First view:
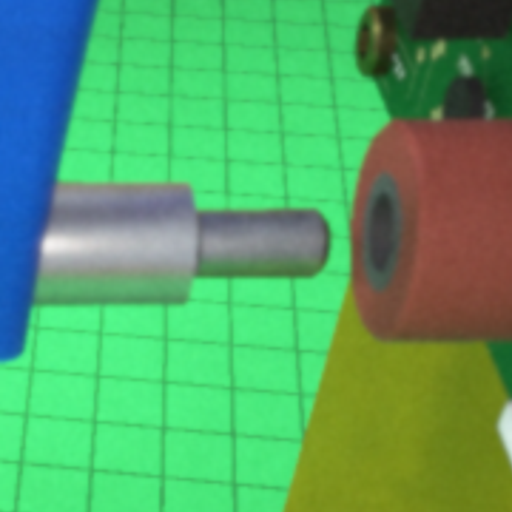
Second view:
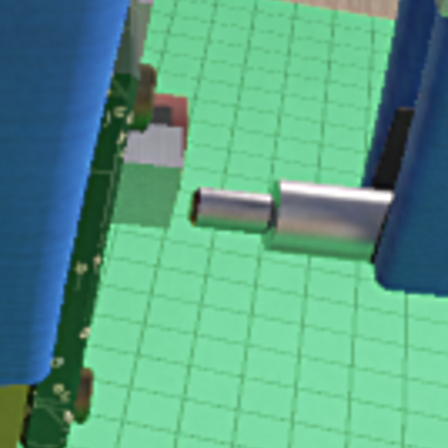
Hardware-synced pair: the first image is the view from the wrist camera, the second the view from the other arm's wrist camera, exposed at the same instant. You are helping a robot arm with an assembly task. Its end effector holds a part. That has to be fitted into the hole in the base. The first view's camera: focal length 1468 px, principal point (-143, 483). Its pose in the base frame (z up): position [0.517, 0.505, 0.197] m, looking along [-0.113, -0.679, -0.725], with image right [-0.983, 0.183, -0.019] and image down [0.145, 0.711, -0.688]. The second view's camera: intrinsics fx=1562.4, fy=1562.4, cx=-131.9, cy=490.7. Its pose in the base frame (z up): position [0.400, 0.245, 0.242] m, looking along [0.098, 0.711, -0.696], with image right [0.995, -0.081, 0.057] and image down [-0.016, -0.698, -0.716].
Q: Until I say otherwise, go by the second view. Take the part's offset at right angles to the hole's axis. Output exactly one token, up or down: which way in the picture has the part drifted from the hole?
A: down
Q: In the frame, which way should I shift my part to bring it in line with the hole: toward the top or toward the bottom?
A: top
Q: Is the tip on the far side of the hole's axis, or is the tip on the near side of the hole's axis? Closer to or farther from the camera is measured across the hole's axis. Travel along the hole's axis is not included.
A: Near side
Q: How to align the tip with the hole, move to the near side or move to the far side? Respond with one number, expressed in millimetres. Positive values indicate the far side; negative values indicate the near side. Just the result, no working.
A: 1.5
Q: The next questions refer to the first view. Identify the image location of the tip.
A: (324, 243)
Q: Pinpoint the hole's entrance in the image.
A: (381, 232)
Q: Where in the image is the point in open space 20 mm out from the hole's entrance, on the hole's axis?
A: (113, 234)
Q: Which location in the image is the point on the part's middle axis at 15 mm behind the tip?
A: (133, 244)
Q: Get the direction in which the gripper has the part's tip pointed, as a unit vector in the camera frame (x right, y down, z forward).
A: [1.00, 0.00, -0.02]
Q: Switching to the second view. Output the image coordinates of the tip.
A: (190, 206)
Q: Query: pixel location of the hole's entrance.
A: (177, 158)
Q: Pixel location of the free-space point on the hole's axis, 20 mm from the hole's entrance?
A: (326, 174)
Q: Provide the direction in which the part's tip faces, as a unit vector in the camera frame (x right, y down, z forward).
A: [-0.99, -0.12, 0.04]
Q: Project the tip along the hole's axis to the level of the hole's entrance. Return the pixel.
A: (172, 204)
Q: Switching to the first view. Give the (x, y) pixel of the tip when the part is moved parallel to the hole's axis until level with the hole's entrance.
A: (355, 242)
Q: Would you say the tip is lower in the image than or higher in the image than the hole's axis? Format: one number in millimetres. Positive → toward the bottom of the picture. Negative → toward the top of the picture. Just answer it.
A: 0.8
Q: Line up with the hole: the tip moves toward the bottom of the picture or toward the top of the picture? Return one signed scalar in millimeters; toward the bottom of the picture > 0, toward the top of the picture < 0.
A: -0.8
